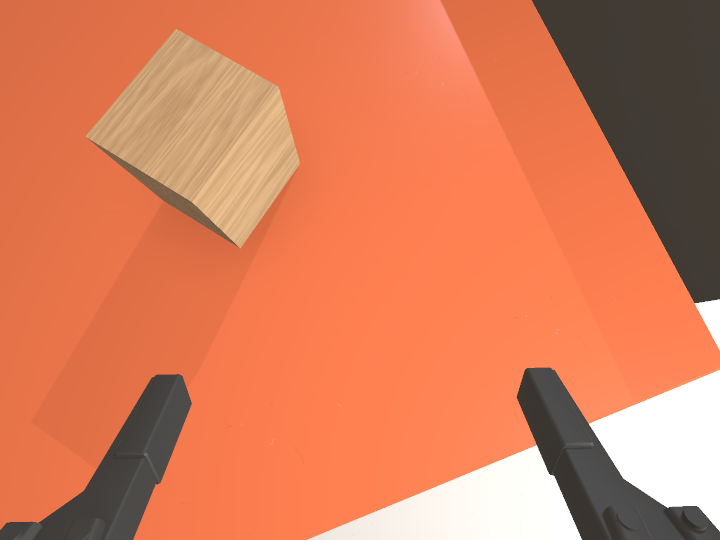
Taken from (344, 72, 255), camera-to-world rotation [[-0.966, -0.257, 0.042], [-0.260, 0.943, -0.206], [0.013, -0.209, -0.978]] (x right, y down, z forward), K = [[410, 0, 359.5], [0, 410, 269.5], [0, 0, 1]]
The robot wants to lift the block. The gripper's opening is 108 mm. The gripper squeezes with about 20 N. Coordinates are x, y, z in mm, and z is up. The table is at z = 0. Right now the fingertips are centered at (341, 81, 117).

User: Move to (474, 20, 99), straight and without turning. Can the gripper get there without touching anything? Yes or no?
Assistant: Yes
